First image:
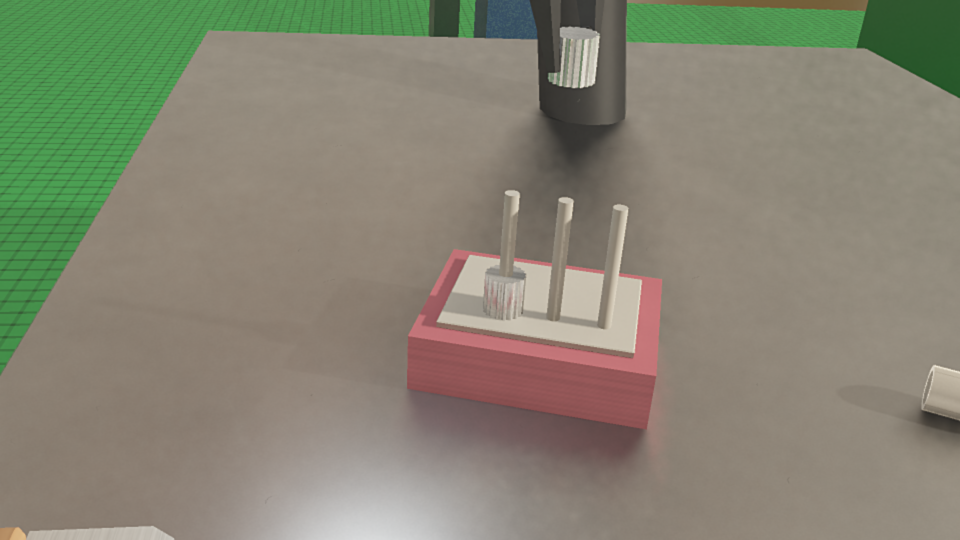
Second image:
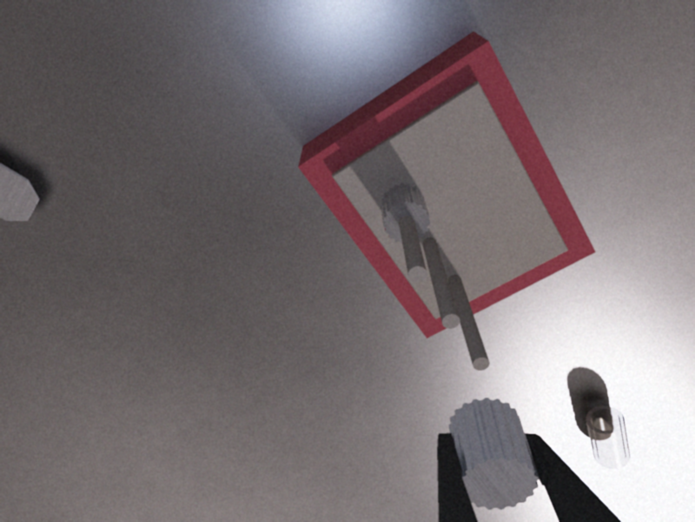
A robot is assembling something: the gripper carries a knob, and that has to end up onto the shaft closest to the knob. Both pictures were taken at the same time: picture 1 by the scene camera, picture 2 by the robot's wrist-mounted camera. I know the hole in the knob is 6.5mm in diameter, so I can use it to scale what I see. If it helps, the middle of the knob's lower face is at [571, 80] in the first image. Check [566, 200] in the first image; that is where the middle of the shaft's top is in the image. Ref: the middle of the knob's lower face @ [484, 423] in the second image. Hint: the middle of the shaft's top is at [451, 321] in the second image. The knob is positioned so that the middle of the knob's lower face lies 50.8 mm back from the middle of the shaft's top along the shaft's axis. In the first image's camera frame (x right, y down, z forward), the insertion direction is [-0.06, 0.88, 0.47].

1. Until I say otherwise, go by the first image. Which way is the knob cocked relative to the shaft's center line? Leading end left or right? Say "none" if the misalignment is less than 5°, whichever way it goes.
none

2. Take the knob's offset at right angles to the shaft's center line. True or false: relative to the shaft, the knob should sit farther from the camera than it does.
False

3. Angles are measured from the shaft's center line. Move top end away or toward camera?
away

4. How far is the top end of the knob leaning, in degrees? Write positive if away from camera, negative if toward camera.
-2°
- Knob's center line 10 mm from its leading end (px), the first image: [573, 55]
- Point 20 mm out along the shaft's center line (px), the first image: [570, 155]
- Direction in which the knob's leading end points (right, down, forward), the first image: [-0.04, 0.87, 0.50]
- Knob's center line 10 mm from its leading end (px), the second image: [491, 454]
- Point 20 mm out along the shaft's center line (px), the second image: [461, 359]
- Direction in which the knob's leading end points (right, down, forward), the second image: [0.03, -0.50, 0.86]
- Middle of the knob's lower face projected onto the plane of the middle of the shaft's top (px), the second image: [452, 312]
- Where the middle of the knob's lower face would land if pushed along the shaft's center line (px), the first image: [558, 197]
